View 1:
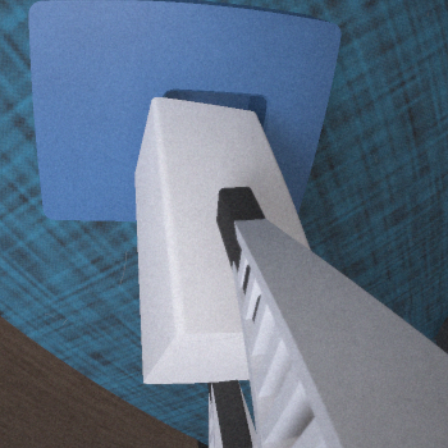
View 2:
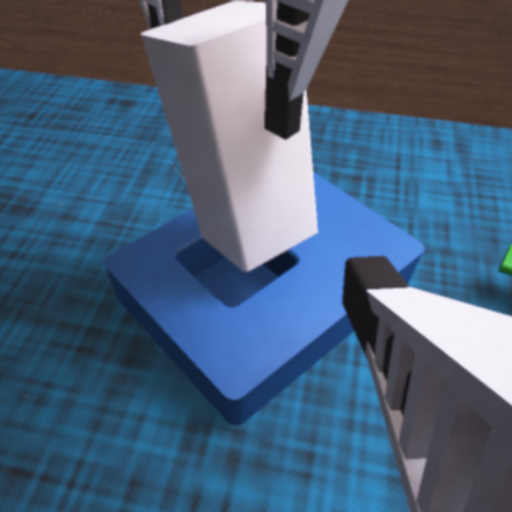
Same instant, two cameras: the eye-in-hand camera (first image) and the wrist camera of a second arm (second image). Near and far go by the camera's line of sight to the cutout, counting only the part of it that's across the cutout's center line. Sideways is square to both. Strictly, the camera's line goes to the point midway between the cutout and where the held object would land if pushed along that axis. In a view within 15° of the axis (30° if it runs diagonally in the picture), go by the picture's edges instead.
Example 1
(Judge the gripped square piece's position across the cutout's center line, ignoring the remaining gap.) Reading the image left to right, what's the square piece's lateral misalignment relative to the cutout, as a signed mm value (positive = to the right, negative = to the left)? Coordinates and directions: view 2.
+8.7 mm
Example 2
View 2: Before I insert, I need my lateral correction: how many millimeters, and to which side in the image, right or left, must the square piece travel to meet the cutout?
8.7 mm, left
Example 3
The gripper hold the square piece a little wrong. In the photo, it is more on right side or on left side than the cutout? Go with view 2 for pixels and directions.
Right side
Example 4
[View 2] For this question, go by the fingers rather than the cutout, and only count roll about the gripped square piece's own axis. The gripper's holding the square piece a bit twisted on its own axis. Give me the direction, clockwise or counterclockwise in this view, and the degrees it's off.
Clockwise, 11.7°
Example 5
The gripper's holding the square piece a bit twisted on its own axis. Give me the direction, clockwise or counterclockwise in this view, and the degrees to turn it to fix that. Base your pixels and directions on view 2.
Counterclockwise, 11.7°
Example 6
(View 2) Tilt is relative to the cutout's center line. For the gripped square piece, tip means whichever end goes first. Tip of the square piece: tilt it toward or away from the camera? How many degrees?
Away, 10.7°
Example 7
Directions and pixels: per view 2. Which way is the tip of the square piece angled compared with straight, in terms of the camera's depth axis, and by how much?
Toward the camera, 10.7°
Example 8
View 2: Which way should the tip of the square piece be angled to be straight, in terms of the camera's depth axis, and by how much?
Away from the camera, 10.7°
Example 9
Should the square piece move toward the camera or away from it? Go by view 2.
toward
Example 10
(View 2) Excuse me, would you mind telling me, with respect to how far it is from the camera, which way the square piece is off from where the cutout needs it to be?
Too far from the camera
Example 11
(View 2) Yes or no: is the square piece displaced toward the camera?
No
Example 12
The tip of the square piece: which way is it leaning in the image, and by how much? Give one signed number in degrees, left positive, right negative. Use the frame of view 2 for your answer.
-10.1°
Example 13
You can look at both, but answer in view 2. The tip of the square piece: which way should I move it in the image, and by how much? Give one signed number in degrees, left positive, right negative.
10.1°
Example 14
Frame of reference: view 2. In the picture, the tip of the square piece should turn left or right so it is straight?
left
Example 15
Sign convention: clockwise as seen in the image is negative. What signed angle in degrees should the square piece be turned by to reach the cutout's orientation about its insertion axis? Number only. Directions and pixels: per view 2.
6.9
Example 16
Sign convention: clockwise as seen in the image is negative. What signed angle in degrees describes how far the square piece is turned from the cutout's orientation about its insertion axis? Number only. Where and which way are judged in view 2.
-6.9
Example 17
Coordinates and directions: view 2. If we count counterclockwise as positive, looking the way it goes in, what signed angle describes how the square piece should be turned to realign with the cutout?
6.9°
